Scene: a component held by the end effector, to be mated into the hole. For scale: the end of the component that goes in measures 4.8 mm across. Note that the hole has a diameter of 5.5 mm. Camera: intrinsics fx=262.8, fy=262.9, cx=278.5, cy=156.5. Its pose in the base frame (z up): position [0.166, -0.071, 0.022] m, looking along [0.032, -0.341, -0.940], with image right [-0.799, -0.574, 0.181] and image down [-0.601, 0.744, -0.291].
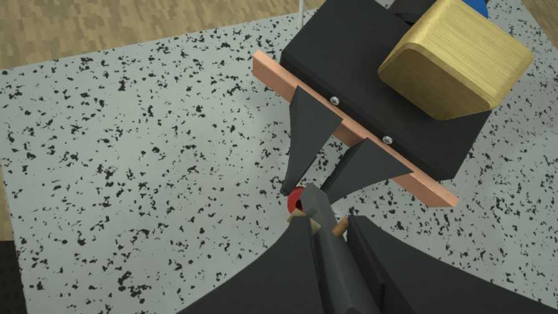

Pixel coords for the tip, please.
(310, 187)
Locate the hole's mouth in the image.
(301, 205)
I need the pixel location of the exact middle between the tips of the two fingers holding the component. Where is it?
(327, 243)
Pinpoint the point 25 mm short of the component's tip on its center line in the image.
(316, 207)
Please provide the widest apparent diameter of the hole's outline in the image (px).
12
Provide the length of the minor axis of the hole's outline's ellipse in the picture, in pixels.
12
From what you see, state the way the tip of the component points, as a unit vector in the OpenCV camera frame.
[0.03, -0.18, 0.98]
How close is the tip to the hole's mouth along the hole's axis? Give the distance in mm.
Unclear from nearly end-on: probably 0 to 11 mm. A look from the side would settle it.
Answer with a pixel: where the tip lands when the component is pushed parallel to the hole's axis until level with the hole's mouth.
(310, 187)
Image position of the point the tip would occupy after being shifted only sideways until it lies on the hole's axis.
(301, 205)
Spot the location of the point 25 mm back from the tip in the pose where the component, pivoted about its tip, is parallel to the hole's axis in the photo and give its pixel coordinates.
(316, 194)
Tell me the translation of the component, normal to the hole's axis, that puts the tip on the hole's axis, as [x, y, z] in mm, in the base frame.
[-1.5, 8.7, -3.3]
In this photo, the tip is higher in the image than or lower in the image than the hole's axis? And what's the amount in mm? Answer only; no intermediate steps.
8.3 mm higher
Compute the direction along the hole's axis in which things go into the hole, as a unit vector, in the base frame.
[0.00, -0.36, -0.93]
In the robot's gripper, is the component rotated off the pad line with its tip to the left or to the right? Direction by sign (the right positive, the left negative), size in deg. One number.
0
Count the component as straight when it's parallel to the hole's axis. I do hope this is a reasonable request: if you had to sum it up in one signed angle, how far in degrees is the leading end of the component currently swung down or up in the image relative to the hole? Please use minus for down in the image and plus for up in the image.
+11°
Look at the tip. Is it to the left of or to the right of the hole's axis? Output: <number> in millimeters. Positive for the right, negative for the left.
4.4
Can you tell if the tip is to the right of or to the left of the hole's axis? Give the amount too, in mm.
4.4 mm right
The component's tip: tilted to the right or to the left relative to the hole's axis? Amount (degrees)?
0°
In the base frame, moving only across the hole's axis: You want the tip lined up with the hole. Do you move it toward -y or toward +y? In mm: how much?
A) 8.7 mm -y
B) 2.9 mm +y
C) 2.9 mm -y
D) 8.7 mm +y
D
